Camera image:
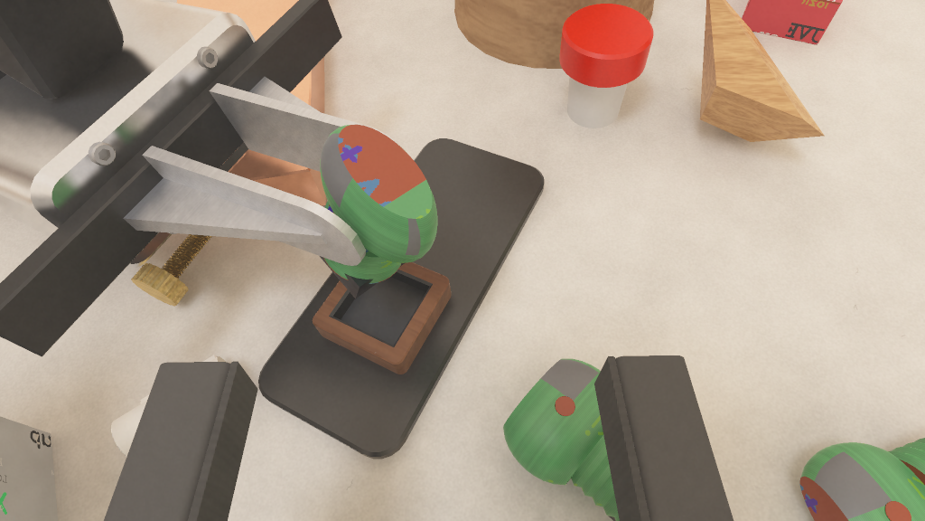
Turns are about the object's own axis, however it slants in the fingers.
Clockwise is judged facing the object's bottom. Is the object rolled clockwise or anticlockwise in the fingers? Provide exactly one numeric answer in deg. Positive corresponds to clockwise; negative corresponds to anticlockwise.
-19
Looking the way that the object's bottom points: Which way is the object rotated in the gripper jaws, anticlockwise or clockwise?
Clockwise
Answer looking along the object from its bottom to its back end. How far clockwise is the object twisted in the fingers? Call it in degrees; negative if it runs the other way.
-19
